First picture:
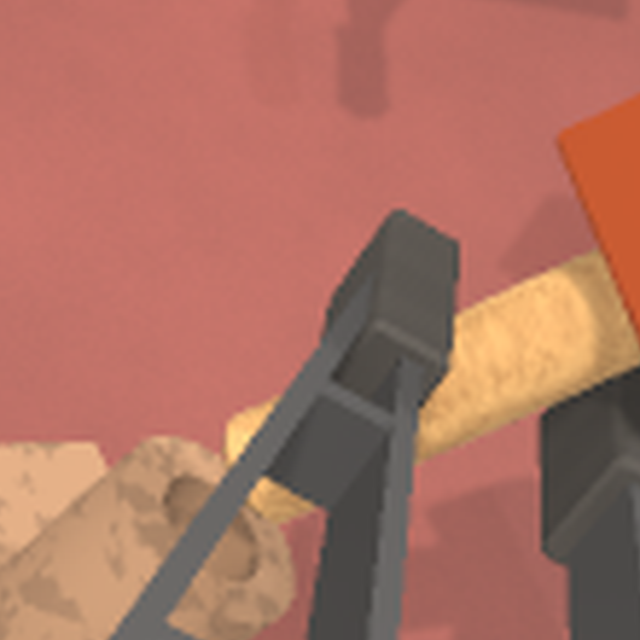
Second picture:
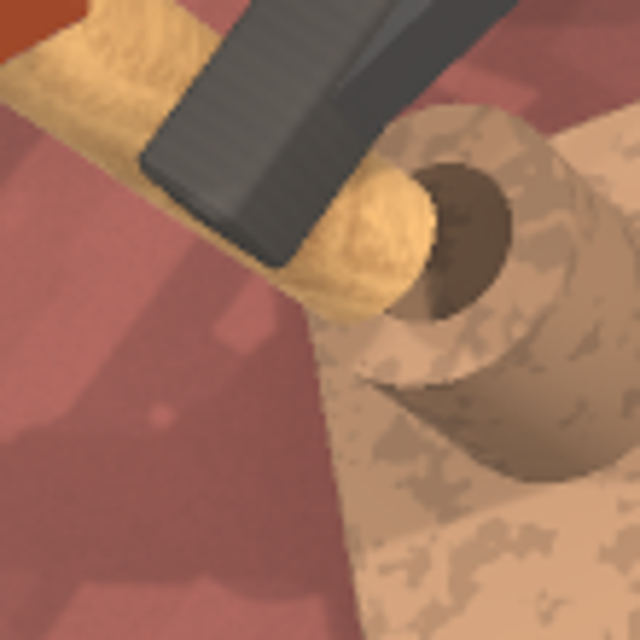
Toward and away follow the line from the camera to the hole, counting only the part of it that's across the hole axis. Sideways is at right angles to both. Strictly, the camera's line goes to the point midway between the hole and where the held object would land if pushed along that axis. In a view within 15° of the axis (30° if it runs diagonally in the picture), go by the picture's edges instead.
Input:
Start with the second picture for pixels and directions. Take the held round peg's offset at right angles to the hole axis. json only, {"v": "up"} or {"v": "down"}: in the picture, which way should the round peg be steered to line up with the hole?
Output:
{"v": "up"}
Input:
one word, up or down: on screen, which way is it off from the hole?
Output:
down
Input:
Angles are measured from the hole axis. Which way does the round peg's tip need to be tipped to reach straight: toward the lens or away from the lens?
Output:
Away from the lens, by 15°.
